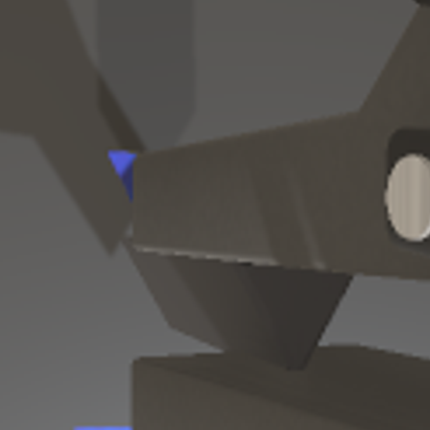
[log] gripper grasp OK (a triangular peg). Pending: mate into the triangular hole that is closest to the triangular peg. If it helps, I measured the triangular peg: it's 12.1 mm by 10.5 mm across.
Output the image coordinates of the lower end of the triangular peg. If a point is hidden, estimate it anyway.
(169, 266)
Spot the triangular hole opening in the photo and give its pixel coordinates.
(161, 187)
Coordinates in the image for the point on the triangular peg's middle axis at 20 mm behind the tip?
(216, 278)
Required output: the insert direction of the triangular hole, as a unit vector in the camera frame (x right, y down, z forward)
[-0.34, 0.02, 0.94]
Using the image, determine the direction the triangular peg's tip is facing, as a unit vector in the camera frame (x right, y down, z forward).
[-0.34, 0.02, 0.94]
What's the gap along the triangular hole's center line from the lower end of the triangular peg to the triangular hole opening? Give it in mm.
Can't tell exactly when looking along the axis: probably 0 to 14 mm. A look from the side would settle it.
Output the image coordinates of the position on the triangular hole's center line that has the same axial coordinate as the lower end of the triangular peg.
(180, 187)
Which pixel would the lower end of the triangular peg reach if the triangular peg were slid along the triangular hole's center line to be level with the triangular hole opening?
(150, 262)
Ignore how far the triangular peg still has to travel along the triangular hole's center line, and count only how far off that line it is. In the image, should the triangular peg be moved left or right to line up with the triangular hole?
Right
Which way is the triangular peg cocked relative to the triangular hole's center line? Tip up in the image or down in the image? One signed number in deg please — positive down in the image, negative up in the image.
0
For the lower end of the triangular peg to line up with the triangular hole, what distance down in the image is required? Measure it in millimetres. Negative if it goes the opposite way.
-9.2
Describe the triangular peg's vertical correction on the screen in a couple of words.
Move it up
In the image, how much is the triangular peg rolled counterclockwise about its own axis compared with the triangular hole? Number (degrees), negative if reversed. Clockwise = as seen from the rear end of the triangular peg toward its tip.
4
